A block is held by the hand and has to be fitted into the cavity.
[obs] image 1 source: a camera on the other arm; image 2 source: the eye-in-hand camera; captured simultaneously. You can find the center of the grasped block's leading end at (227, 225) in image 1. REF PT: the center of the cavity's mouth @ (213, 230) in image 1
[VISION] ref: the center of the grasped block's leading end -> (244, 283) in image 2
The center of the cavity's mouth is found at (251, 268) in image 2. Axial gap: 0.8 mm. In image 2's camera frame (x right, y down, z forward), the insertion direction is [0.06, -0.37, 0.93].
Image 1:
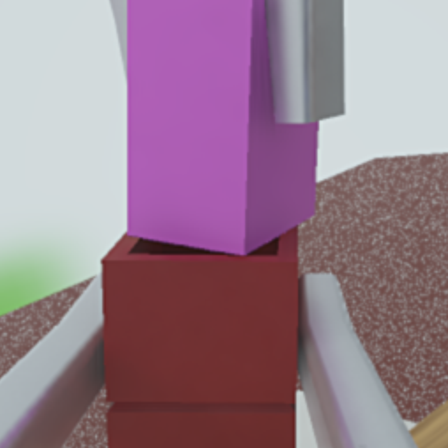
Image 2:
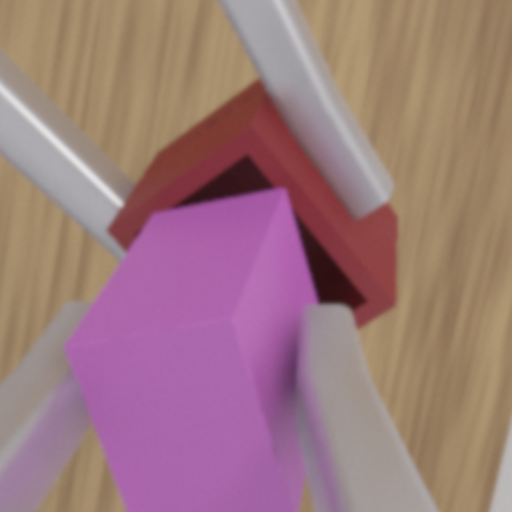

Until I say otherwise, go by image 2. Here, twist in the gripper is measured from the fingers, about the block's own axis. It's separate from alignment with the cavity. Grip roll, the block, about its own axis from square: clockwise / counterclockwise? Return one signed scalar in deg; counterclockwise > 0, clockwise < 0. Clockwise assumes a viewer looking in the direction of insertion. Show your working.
Across its leading end, its midline runs from (181, 294) to (308, 271)
Square in the fingers, that would run from (178, 278) to (311, 288)
So it's rolled about 16° counterclockwise
Final answer: 16
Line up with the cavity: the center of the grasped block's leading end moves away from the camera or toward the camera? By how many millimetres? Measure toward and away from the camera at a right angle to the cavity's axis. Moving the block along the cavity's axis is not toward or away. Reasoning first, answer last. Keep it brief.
Image 2: leading end at (244, 283), cavity at (251, 268)
Image 1: leading end at (227, 225), cavity at (213, 230)
Let g be the gap along the axis, d the offset away from image 2's camera, and s the offset to the right in image 2
s ≈ -0.4 mm
In image 2 it looks 2.9 mm out along the axis: 0.47 g + 0.88 d = 2.9
In image 1 it looks 1.0 mm out along the axis: 0.97 g + 0.12 d + 0.21 s = 1.0
Solving: g = 0.8 mm, d = 2.9 mm
Final answer: toward, 2.9 mm
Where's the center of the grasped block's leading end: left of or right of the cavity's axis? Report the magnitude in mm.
left, 0.4 mm
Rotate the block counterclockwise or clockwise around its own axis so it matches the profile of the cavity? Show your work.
Across its leading end, its midline runs from (181, 294) to (308, 271)
Matched to the cavity, that would run from (193, 316) to (296, 248)
So it's rolled about 23° clockwise
Final answer: counterclockwise
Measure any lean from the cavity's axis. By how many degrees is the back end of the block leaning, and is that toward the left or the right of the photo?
2°, toward the left.
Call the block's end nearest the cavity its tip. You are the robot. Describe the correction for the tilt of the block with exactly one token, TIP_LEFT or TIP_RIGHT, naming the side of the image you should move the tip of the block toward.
TIP_LEFT
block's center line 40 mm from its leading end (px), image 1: (232, 15)
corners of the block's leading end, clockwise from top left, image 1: (127, 236), (214, 201), (314, 215), (244, 256)
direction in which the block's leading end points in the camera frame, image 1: [-0.05, 0.98, 0.21]
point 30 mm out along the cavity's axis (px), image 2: (223, 358)
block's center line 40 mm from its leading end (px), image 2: (191, 414)
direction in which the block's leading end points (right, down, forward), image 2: [0.10, -0.37, 0.93]
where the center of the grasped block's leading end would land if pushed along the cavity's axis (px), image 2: (245, 281)
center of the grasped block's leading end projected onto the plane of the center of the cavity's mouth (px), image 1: (227, 229)
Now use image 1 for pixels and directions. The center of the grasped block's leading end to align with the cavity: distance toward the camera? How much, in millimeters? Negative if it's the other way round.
1.0
